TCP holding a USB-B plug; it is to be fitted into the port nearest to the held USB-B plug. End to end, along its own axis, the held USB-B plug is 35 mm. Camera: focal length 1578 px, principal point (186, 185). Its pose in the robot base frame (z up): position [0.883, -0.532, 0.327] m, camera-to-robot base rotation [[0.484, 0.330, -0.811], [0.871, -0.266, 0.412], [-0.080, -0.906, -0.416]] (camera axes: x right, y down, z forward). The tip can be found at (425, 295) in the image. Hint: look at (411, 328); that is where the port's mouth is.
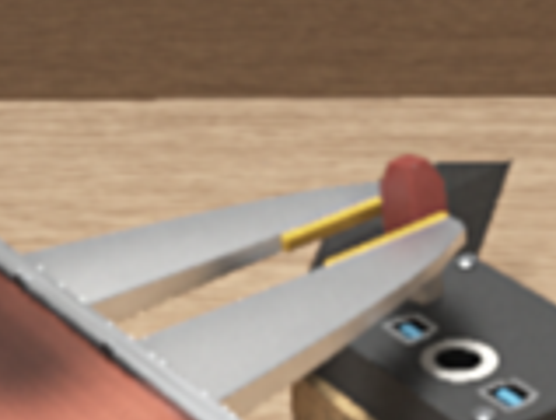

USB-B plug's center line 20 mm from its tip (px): (415, 219)
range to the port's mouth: 39.6 cm
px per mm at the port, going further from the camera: 2.0
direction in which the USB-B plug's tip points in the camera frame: [0.17, 0.93, 0.32]
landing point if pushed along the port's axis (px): (426, 332)
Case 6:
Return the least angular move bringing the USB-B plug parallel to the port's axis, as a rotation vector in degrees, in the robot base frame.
[-2, 7, 0]
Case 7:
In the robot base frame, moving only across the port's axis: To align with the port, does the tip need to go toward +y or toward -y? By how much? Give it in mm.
1 mm -y
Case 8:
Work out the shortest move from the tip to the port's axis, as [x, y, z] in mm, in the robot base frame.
[-4.1, -1.5, 0.0]
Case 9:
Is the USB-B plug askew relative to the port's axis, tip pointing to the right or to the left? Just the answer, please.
right
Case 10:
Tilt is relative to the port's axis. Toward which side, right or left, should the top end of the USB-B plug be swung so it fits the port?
right
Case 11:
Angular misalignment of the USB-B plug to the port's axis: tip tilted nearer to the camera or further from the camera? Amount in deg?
5 deg nearer
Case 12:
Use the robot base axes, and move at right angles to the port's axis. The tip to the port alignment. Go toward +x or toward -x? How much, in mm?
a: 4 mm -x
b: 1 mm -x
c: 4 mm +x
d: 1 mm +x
a
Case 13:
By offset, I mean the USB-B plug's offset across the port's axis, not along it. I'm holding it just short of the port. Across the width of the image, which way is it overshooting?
To the right.
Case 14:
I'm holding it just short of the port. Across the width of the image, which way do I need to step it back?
To the left.
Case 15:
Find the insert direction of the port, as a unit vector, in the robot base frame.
[0.00, 0.00, -1.00]
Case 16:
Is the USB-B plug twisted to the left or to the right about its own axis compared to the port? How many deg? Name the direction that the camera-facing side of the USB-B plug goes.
Unclear from this view: probably between 9 deg left and 40 deg right. A closer look or another angle would help.
